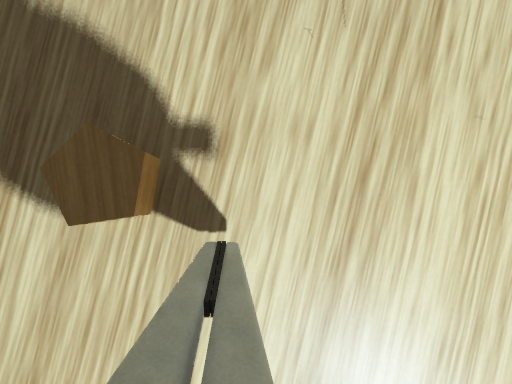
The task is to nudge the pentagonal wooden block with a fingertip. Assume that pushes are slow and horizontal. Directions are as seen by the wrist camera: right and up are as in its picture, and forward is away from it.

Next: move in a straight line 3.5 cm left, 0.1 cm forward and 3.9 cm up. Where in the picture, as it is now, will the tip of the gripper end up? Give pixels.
(128, 144)

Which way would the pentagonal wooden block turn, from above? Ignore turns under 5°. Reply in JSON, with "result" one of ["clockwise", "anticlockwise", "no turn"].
{"result": "anticlockwise"}

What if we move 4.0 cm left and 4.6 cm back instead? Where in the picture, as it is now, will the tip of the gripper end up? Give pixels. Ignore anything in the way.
(46, 274)

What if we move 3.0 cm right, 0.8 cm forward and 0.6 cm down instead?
(298, 259)

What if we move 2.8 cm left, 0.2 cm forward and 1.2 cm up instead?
(149, 215)

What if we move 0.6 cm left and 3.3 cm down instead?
(206, 333)
